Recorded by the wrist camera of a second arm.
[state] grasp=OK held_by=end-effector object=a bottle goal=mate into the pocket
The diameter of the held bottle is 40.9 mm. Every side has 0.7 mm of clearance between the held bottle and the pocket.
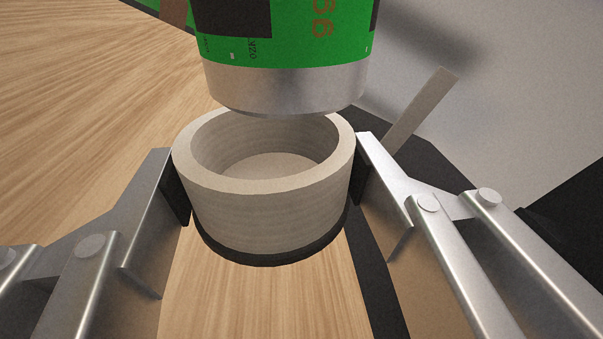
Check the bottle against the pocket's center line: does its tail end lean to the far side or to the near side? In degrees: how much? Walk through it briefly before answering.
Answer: If it were straight, the bottle would be seen about 70° from end-on
It's seen about 72° from end-on
Its tail end leans 72 - 70 = 2° to the far side, so its leading end points to the near side
Final answer: 2° to the far side

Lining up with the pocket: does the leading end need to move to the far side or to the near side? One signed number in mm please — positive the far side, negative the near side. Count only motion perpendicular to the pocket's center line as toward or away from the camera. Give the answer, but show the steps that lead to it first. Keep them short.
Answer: Leading end at [288, 91], pocket at [267, 132]
Gap along the axis ≈ 10.8 mm
Pushed straight in, it lands at [289, 126]
Its miss has a component of 5.1 px to the far side
Scale that way ≈ 1.6 px/mm
Offset = 5.1 / 1.6 = 3.2 mm
Final answer: -3.2
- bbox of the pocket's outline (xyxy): [190, 104, 339, 179]
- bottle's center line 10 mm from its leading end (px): [286, 51]
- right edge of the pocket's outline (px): [337, 128]
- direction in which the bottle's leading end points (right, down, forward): [0.00, 0.80, 0.61]
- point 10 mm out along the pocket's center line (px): [263, 99]
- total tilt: 1°
